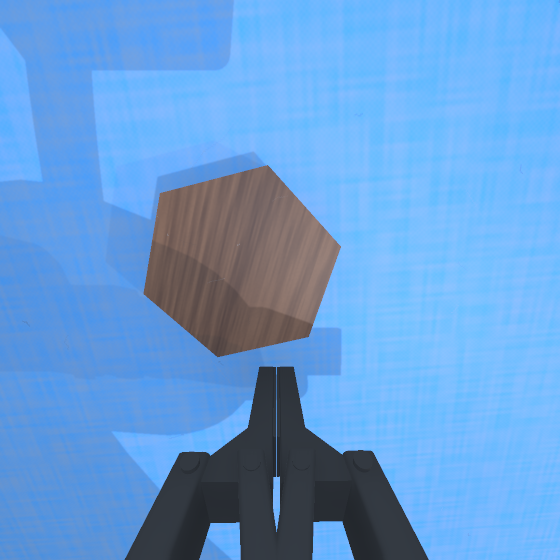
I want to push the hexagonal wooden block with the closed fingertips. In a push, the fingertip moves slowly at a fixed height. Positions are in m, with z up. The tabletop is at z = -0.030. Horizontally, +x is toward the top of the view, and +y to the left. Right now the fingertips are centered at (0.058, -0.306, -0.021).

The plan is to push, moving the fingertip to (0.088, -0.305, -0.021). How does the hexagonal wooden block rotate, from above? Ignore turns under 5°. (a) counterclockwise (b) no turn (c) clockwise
a

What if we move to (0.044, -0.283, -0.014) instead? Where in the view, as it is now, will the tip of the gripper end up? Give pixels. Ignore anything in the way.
(212, 433)
